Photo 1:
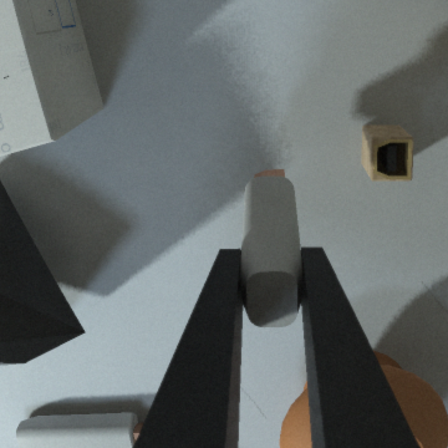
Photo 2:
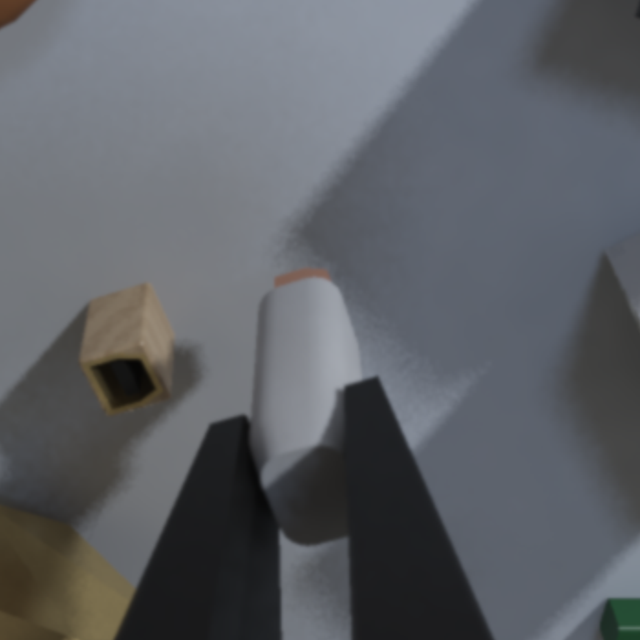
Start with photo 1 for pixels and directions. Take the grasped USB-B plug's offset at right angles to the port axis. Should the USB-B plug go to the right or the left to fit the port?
It should go to the right.
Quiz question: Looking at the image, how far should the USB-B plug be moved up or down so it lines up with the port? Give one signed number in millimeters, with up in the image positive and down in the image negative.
+6 mm
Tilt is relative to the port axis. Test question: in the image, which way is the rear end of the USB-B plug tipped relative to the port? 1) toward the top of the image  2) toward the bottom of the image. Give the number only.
2
